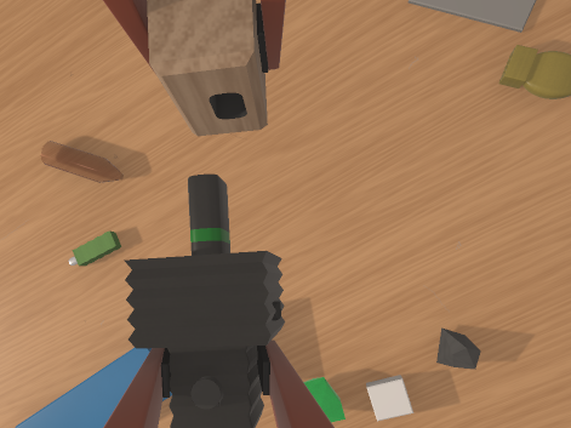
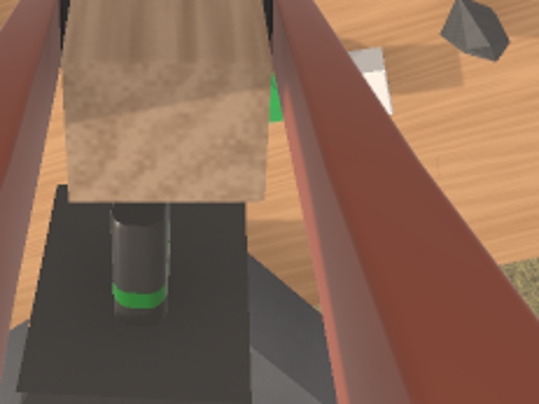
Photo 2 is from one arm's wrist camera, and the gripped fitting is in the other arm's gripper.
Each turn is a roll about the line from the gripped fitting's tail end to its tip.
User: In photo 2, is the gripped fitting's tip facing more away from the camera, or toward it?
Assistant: toward
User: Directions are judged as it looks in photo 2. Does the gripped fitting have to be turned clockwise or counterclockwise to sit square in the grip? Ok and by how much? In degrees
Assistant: counterclockwise, 12.8°
